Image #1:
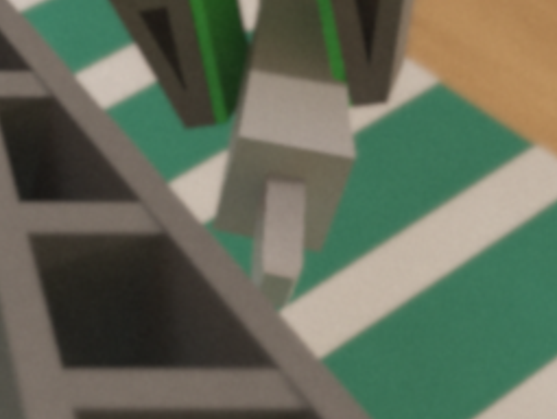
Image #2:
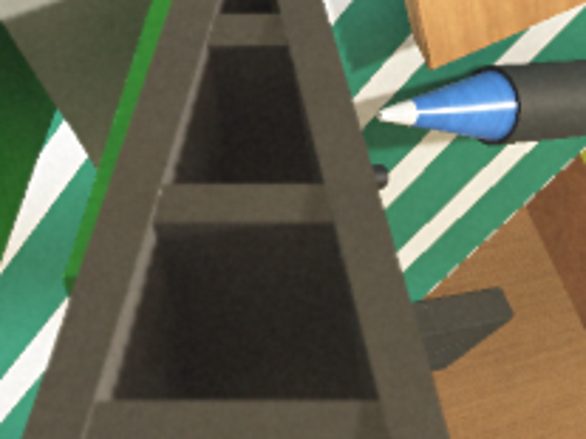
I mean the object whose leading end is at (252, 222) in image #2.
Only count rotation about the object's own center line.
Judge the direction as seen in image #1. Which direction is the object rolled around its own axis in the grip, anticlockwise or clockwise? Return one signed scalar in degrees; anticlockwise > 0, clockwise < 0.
-26
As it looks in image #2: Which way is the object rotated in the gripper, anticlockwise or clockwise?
Anticlockwise
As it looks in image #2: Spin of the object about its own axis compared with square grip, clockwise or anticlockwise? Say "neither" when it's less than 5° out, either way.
Anticlockwise
